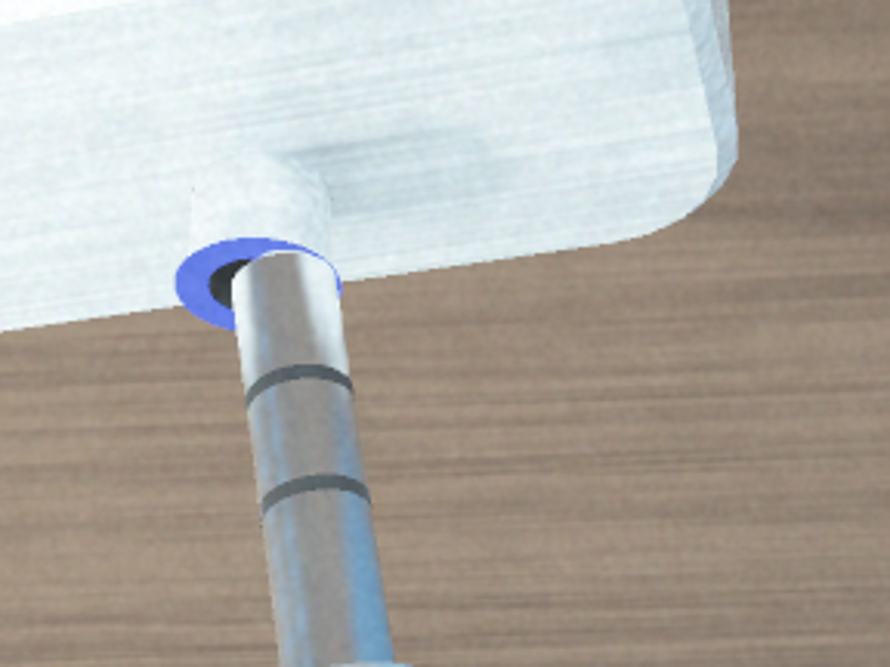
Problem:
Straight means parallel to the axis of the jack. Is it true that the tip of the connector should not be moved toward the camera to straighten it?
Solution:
No
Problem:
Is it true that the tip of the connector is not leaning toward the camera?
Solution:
Yes
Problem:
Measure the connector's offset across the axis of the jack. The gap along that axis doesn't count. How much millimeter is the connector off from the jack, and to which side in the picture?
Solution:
1 mm to the right
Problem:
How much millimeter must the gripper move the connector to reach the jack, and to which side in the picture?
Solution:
1 mm to the left
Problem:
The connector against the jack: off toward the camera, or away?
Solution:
toward the camera
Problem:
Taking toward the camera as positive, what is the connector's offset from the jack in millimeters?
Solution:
10 mm
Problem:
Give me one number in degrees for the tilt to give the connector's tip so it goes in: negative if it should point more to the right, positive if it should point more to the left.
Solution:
-8°
